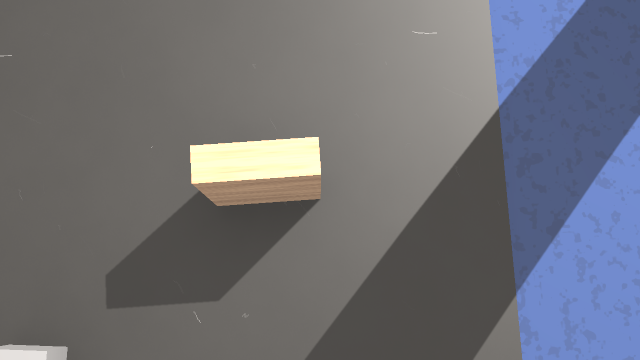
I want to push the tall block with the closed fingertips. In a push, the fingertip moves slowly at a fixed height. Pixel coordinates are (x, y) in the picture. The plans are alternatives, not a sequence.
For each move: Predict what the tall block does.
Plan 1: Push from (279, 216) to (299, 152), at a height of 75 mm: It starts to tip over.
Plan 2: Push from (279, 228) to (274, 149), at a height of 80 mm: It starts to tip over.
